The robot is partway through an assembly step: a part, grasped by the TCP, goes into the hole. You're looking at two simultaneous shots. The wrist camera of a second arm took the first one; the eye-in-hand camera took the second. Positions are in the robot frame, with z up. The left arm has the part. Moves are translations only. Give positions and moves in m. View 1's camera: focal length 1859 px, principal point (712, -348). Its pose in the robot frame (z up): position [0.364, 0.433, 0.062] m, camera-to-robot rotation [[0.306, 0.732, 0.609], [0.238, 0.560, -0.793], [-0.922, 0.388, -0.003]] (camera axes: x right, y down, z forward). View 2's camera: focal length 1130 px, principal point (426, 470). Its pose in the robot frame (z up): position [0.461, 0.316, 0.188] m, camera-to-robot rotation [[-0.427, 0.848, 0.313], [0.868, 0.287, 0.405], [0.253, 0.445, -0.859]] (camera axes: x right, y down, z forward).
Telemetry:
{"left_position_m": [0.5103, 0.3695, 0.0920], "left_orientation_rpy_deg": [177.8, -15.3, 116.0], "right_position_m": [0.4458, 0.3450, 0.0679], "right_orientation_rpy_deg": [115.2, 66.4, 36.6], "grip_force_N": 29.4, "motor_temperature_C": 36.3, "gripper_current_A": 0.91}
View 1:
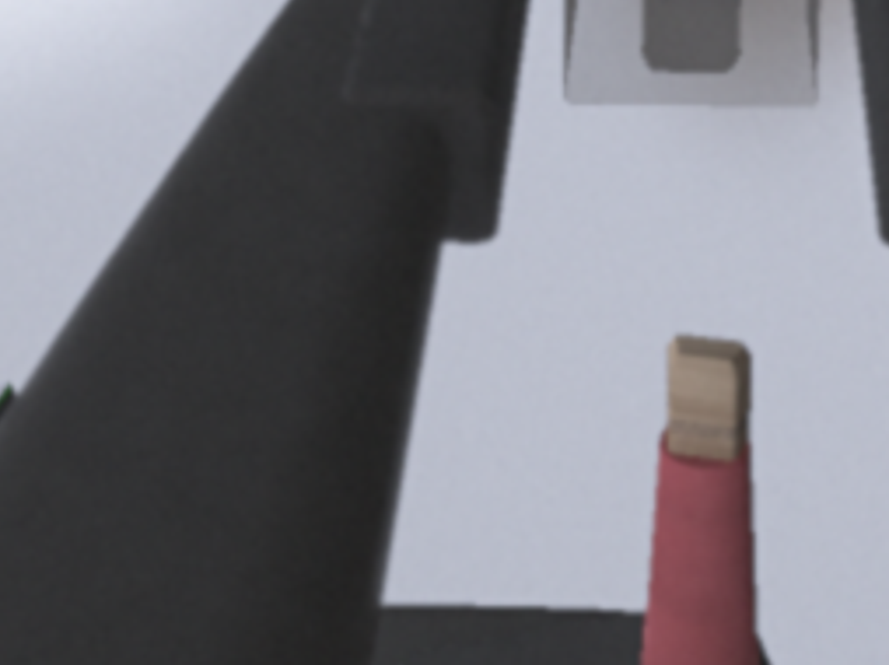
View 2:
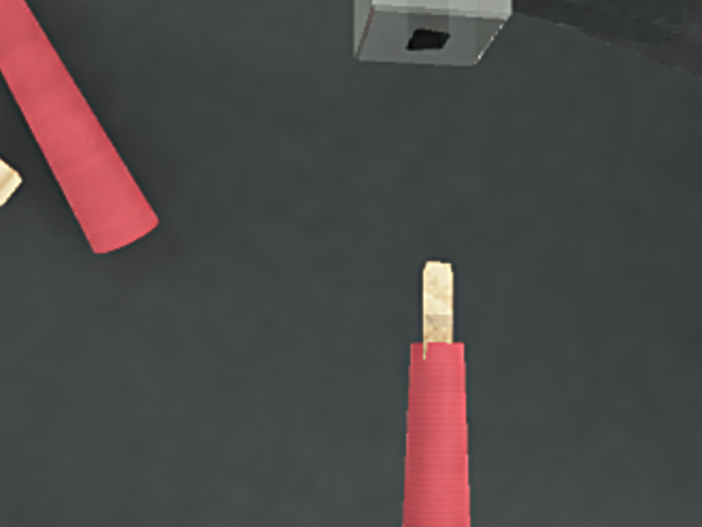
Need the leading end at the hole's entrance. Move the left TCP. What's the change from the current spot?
[-0.0188, -0.0083, -0.0072]
